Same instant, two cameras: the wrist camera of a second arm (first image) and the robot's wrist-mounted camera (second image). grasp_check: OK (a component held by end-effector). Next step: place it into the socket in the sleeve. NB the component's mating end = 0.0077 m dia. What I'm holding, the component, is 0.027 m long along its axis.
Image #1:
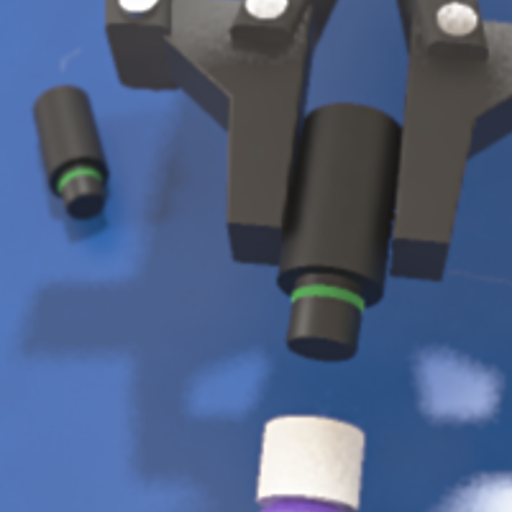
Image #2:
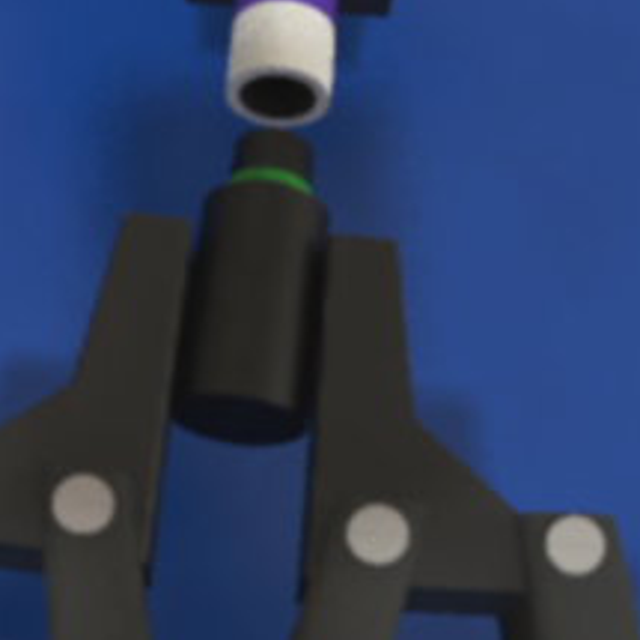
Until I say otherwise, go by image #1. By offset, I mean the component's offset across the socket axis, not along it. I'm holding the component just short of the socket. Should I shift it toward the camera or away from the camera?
I should shift it away from the camera.
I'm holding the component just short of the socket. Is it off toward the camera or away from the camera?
It's off toward the camera.
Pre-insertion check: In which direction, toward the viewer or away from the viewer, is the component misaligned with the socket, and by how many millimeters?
Toward the viewer, 3 mm
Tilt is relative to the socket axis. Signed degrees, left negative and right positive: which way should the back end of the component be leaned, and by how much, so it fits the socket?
-2°
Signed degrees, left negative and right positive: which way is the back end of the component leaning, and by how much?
+2°
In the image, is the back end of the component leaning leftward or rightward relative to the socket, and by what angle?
Rightward, 2°
